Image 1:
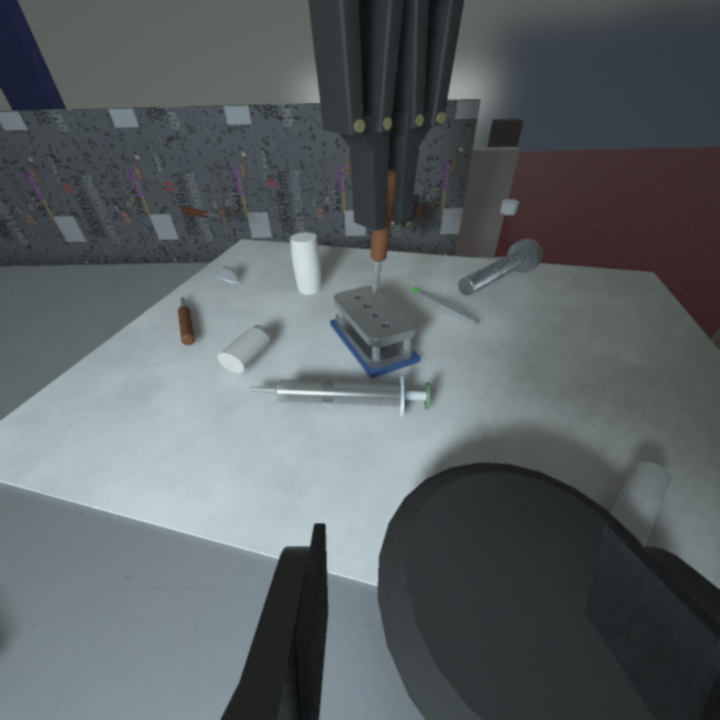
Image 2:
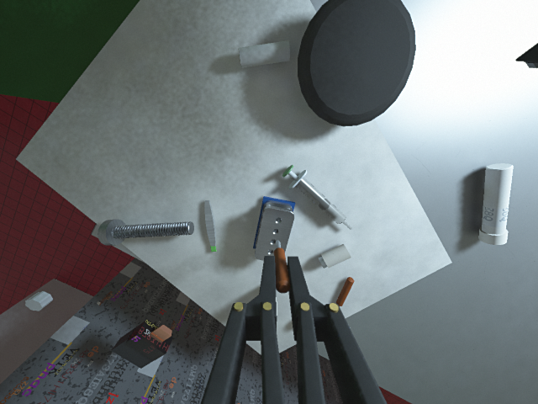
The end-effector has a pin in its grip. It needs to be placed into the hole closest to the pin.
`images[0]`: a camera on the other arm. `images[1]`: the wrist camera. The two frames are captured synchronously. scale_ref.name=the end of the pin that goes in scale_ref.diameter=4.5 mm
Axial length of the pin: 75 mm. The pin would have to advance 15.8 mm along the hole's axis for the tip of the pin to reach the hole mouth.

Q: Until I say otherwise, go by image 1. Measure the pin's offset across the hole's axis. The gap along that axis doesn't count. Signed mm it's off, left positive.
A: 1.7 mm

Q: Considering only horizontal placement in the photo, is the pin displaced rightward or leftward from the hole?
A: It's displaced leftward.

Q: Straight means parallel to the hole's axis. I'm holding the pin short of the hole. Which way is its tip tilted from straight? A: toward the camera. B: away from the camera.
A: B

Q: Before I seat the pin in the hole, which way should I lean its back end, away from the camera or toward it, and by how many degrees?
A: Away from the camera, by 6 degrees.

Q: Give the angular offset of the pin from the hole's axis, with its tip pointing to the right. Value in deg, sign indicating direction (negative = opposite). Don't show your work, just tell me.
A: -5

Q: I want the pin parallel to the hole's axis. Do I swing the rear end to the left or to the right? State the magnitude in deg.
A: left, 5 deg
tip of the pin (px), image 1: (374, 294)
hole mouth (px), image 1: (376, 314)
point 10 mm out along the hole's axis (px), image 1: (376, 302)
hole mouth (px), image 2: (275, 231)
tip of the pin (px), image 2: (277, 240)
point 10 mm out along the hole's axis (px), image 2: (276, 236)
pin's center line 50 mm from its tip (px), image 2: (280, 266)
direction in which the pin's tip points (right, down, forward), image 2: [0.00, -0.22, 0.98]
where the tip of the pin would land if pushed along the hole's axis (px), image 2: (276, 232)
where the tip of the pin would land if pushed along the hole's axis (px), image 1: (373, 314)
